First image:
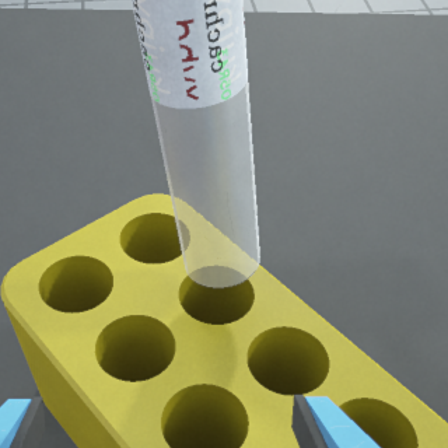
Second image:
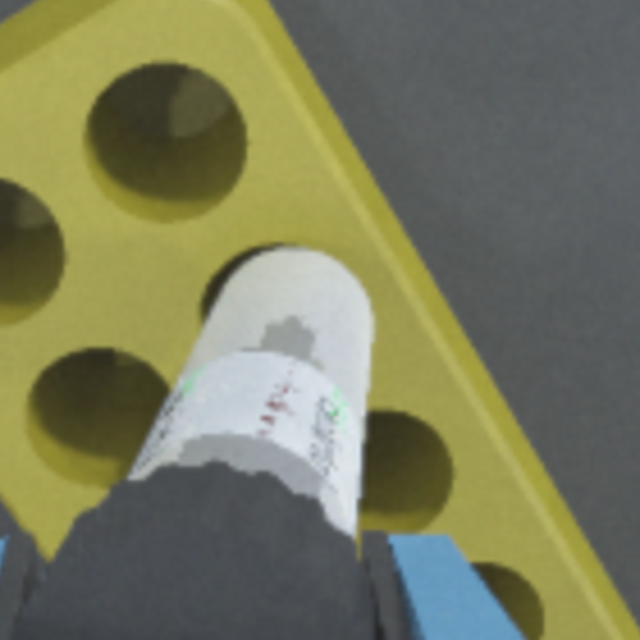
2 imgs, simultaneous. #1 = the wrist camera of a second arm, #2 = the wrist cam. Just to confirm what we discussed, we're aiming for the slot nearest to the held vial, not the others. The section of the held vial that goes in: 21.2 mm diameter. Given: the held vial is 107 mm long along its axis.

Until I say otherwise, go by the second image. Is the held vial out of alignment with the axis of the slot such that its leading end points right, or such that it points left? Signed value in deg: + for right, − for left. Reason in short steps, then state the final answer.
Leading end at (294, 324)
50 mm back along its center line: (260, 441)
If it were straight, that would be at (321, 490)
The difference has a component of 52.3 px left
At about 9.48 px/mm, that's 52.3 / 9.48 = 5.5 mm
Its back end leans asin(5.5 / 50) = 6° that way, so its leading end points right
So: +6
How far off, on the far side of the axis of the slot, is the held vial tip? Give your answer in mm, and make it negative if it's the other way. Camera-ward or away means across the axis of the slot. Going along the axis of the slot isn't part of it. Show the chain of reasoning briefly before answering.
The second image: leading end at (294, 324), slot at (276, 318)
The first image: leading end at (222, 263), slot at (216, 294)
Let g be the gap along the axis, d the offset away from the second image's camera, and s the offset to the right in the second image
s ≈ 2.2 mm
In the second image it looks 1.1 mm out along the axis: 0.35 g + 0.94 d - 0.01 s = 1.1
In the first image it looks 8.8 mm out along the axis: 0.63 g - 0.72 d + 0.28 s = 8.8
Solving: g = 10.1 mm, d = -2.6 mm
So: -2.6
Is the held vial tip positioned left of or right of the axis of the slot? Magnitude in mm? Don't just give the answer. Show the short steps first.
Leading end at (294, 324), slot at (276, 318)
Gap along the axis ≈ 10.0 mm
Pushed straight in, it lands at (289, 299)
Its miss has a component of 15.7 px right
Scale that way ≈ 7.1 px/mm
Offset = 15.7 / 7.1 = 2.2 mm
So: 2.2 mm right
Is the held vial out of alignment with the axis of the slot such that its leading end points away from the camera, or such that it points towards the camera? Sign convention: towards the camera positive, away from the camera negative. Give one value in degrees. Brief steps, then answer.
Leading end at (294, 324)
50 mm back along its center line: (260, 441)
If it were straight, that would be at (321, 490)
The difference has a component of 54.9 px towards the camera
At about 8.54 px/mm, that's 54.9 / 8.54 = 6.4 mm
Its back end leans asin(6.4 / 50) = 7° that way, so its leading end points away from the camera
So: -7
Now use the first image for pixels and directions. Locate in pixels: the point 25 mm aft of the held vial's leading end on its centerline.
(212, 190)
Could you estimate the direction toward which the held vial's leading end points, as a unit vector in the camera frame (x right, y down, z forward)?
[0.15, 0.64, 0.75]
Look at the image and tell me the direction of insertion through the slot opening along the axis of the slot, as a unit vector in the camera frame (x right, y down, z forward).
[0.01, 0.57, 0.82]
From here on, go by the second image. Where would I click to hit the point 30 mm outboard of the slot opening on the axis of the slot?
(288, 403)
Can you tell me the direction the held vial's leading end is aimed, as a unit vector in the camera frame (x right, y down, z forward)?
[0.11, -0.27, 0.96]
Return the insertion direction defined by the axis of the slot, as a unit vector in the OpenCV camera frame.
[-0.02, -0.38, 0.92]
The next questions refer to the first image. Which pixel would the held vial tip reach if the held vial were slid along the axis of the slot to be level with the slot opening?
(220, 285)
